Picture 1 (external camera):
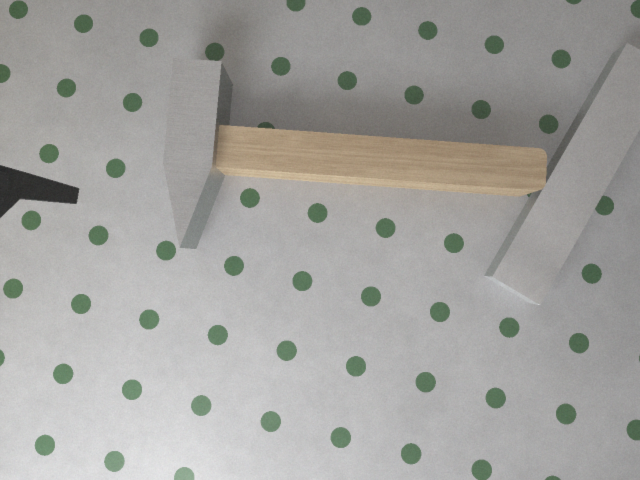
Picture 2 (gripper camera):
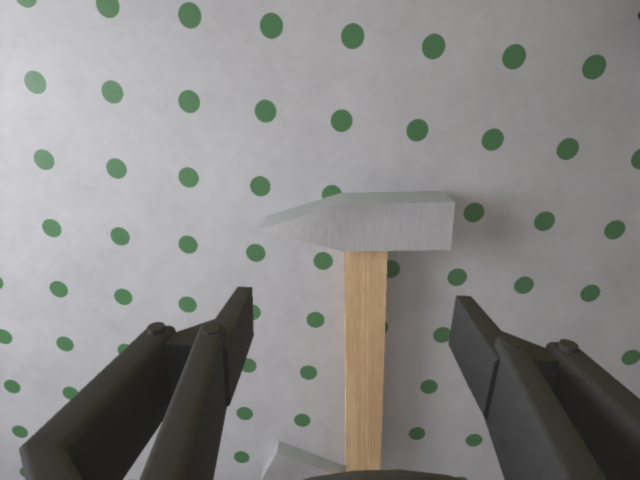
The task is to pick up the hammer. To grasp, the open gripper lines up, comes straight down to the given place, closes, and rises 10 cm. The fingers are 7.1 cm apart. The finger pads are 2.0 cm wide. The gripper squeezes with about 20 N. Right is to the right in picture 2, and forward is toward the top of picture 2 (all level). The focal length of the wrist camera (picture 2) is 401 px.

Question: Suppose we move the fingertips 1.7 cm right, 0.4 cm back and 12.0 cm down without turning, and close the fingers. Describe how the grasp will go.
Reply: A finger hits the hammer on the way in.

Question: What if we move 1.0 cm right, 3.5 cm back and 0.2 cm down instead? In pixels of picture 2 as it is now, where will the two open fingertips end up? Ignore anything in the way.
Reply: [283, 388] and [464, 396]

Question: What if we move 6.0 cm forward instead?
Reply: [242, 141] and [473, 149]

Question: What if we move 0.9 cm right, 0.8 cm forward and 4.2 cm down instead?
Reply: [288, 249] and [446, 255]

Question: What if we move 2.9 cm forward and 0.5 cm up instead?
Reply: [245, 241] and [466, 250]
